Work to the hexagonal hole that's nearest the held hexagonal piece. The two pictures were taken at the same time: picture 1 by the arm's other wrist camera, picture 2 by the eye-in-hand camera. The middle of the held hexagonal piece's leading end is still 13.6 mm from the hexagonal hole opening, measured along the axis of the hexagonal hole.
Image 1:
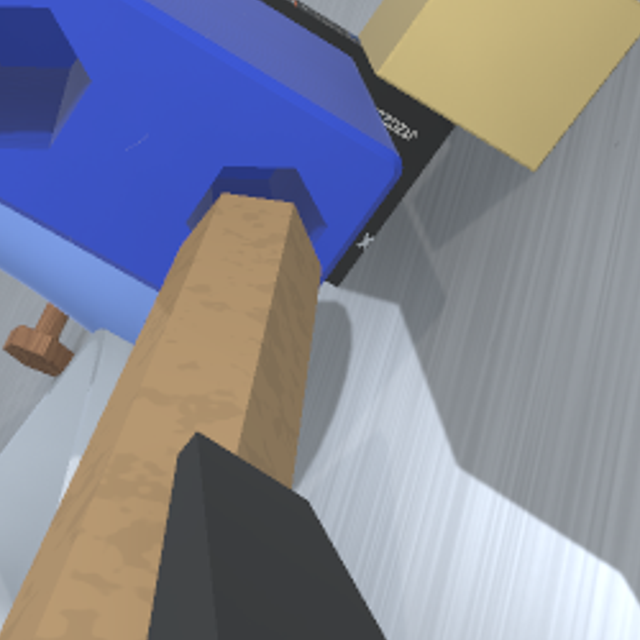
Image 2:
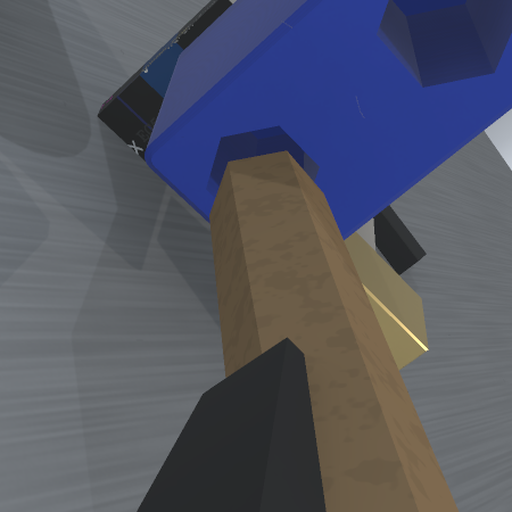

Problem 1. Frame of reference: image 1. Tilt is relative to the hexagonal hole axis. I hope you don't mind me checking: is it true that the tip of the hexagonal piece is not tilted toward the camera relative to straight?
Yes

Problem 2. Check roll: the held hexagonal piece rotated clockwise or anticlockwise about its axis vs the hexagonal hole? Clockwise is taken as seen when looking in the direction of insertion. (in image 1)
clockwise

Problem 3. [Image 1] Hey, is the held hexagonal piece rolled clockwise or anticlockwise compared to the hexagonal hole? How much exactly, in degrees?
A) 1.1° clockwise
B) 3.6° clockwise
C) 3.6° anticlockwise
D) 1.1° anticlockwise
B

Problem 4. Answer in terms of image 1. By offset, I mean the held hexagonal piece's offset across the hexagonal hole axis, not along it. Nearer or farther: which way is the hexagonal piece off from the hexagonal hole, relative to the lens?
Nearer

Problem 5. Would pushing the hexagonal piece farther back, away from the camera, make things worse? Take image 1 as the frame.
No

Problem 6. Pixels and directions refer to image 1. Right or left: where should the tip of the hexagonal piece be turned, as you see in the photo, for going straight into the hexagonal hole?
left

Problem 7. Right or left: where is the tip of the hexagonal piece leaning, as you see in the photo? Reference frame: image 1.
right
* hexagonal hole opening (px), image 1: x=256, y=224
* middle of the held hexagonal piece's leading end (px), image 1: x=250, y=256
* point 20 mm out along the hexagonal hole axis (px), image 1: x=265, y=282
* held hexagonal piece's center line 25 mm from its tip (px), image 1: x=230, y=324
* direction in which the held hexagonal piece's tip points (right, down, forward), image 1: [0.16, -0.22, 0.96]
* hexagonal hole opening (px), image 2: x=262, y=178
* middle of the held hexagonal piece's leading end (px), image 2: x=266, y=204
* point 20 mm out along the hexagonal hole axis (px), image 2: x=256, y=228
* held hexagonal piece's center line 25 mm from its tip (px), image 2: x=280, y=257
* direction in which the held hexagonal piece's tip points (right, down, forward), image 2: [-0.13, -0.43, 0.89]
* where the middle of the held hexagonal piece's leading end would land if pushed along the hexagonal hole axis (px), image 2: x=269, y=171
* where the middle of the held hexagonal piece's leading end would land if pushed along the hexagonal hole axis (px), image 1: x=245, y=218

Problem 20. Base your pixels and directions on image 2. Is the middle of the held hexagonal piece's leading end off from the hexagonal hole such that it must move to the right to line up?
no

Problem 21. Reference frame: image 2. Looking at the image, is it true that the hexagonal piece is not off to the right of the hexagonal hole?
No

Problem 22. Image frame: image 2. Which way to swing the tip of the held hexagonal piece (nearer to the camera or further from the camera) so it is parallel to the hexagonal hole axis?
nearer

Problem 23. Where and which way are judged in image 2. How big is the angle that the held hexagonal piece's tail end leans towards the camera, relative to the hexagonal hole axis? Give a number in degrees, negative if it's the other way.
+8.2
